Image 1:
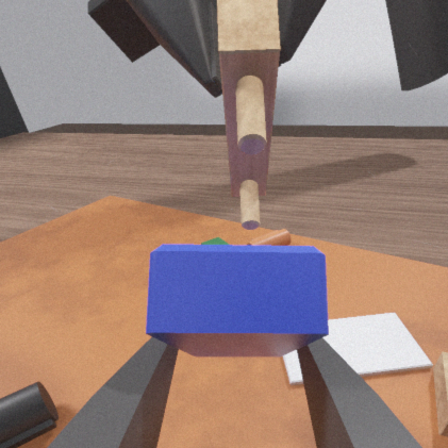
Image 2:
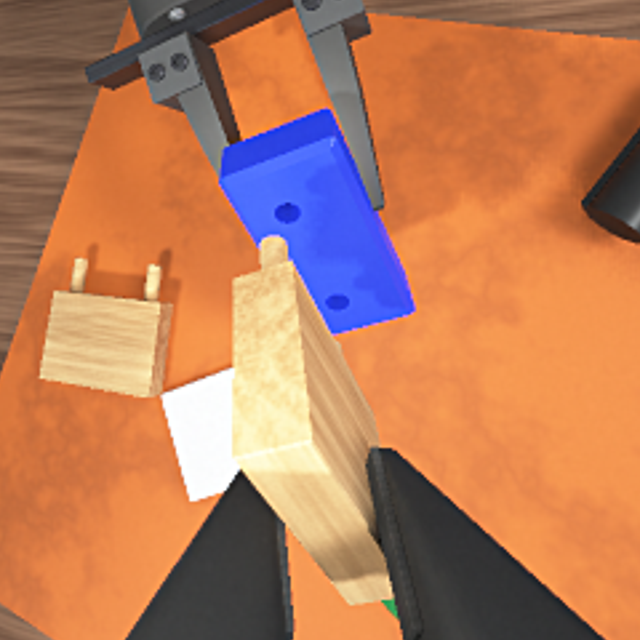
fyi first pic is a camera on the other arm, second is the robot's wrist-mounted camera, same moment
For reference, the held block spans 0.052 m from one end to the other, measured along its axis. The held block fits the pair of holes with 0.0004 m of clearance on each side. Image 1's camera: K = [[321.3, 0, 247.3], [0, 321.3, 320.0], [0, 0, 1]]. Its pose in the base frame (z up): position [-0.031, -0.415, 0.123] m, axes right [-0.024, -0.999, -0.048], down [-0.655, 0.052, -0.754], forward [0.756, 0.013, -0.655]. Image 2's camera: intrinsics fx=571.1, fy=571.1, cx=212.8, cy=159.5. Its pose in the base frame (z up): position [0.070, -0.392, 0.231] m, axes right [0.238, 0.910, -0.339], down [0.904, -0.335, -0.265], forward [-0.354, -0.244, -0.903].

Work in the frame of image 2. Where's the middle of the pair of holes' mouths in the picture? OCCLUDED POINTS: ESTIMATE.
[313, 260]
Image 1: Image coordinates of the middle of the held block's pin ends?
[251, 195]
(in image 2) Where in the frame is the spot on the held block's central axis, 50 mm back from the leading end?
[331, 524]
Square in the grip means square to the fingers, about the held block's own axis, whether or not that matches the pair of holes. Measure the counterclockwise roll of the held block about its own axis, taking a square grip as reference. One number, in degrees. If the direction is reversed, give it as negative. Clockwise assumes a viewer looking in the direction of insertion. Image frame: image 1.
26
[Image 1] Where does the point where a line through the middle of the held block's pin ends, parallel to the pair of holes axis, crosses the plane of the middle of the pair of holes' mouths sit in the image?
[251, 279]
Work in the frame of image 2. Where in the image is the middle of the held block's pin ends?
[303, 298]
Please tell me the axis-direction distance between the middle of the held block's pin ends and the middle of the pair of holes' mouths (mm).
23.4 mm
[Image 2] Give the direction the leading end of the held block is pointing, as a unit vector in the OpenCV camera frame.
[0.04, -0.54, 0.84]
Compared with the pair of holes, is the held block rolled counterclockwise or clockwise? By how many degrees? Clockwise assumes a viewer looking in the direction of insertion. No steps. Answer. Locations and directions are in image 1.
clockwise, 2°
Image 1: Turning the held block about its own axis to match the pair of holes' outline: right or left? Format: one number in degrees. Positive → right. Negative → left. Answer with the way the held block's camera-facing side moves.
2
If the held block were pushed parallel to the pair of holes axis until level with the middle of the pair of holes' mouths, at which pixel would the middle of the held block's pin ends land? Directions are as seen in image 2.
[298, 233]
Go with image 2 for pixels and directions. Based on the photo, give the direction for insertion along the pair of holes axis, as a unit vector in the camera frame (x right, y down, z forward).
[0.08, -0.55, 0.83]
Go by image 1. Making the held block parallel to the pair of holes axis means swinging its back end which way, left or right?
right
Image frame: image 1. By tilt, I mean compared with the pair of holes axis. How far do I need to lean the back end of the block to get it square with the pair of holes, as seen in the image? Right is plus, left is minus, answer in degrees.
2°
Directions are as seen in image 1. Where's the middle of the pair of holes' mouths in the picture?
[249, 290]
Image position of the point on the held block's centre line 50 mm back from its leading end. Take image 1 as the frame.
[244, 39]
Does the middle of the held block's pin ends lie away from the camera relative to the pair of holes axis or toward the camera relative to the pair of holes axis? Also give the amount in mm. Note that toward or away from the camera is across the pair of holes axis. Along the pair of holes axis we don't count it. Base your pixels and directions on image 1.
toward, 10.8 mm
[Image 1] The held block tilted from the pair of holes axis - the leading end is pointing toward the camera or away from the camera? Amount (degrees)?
0°
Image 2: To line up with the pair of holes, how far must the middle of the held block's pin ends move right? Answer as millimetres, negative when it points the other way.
3.6
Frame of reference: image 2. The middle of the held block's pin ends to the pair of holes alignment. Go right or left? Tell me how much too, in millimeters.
right, 3.6 mm
